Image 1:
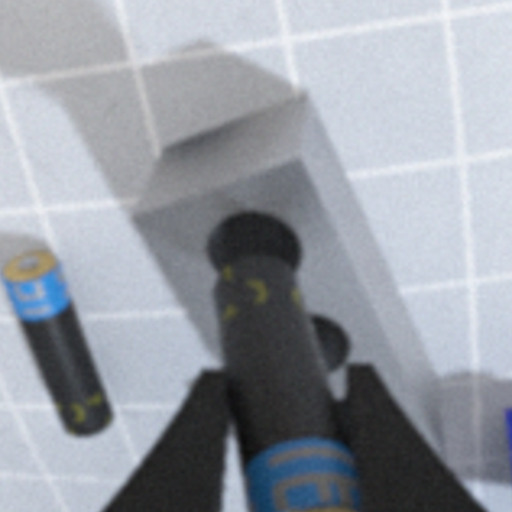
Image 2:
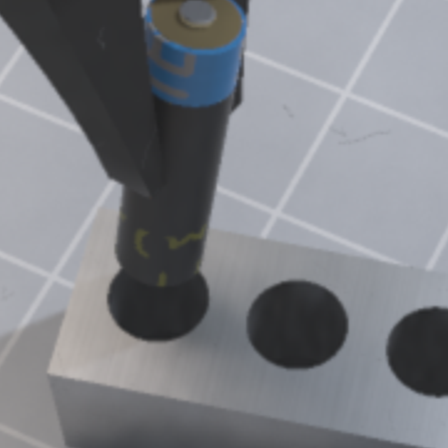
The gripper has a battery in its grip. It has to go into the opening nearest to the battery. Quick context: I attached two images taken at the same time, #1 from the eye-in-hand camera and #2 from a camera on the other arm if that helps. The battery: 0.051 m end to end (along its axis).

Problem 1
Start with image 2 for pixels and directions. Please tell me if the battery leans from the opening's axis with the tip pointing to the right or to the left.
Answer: left

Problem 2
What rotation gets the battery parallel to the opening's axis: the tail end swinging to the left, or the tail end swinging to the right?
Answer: left

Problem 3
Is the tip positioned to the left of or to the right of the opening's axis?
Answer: right

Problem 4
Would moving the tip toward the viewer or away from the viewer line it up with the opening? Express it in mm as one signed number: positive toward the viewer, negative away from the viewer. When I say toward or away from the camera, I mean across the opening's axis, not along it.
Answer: 1

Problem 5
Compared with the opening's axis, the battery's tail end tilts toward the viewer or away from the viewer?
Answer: away

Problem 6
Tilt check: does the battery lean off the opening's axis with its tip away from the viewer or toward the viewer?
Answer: toward
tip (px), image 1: [255, 290]
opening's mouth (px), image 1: [254, 252]
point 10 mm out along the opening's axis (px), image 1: [247, 285]
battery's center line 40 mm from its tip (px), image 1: [299, 477]
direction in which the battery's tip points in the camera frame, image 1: [-0.10, -0.34, 0.93]
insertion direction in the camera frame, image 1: [0.14, -0.34, 0.93]
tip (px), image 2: [158, 254]
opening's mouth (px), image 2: [158, 297]
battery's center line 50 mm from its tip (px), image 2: [196, 17]
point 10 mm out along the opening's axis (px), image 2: [154, 267]
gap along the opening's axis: 12 mm
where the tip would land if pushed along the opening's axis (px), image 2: [162, 290]
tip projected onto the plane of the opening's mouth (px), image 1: [262, 251]
